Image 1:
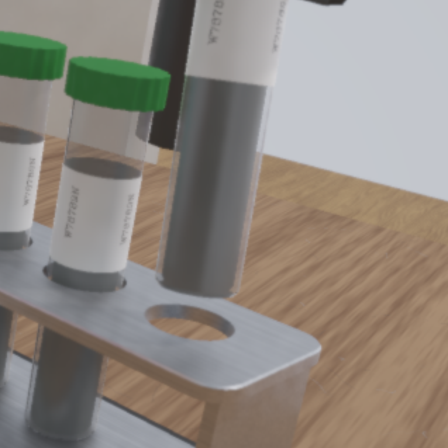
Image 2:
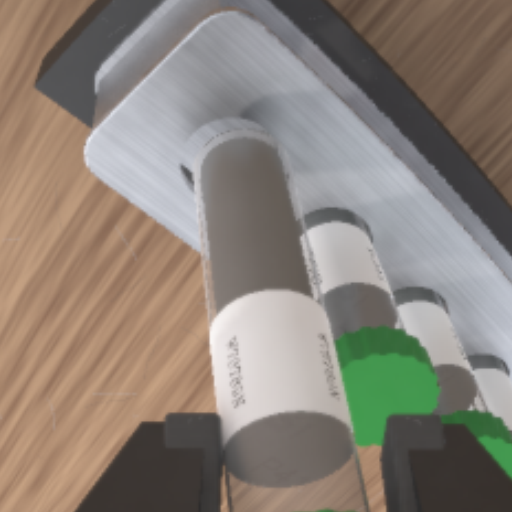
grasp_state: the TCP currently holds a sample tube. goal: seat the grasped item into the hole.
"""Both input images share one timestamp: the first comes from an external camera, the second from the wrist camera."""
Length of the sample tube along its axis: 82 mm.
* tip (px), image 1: (196, 288)
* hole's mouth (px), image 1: (189, 321)
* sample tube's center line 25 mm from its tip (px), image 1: (216, 161)
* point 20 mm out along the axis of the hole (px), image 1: (208, 227)
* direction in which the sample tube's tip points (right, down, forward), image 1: [-0.13, 0.97, 0.20]
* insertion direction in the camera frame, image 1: [-0.15, 0.93, 0.34]
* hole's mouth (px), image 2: (230, 162)
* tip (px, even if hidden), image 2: (240, 165)
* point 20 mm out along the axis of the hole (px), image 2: (240, 216)
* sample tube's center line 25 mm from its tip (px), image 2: (257, 259)
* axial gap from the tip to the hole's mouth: 8 mm
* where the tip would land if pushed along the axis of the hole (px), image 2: (236, 144)
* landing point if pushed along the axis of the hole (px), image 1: (187, 328)
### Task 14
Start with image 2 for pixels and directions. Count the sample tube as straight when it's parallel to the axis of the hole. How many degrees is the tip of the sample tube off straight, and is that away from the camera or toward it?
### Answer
8.1°, toward the camera
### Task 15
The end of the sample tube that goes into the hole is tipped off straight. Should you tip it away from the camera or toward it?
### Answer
away
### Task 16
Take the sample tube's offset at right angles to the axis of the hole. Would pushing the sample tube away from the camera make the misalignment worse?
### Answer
No
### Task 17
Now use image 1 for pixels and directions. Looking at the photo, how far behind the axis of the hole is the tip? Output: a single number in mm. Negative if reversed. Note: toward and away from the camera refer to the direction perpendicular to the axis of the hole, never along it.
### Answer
-4
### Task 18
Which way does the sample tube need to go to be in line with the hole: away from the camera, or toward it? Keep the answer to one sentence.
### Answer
It needs to go away from the camera.
